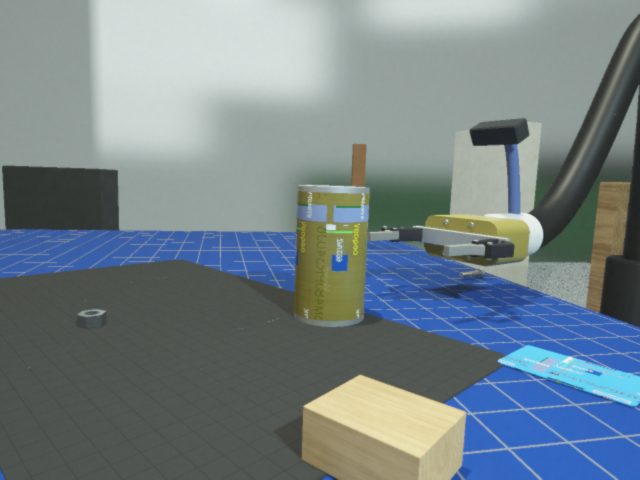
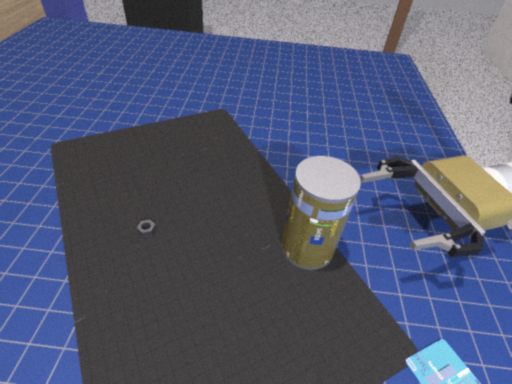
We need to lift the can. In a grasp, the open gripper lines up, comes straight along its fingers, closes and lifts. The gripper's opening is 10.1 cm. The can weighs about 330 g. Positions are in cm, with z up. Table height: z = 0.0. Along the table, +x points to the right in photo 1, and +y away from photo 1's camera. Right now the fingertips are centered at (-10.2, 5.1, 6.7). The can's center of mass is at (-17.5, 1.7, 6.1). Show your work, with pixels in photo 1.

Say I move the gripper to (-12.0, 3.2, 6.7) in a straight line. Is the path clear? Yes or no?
Path of the gripper's tip: (403, 243) to (387, 245)
Height above the table: 6.7 cm to 6.7 cm
Nothing is in the way.
Answer: Yes
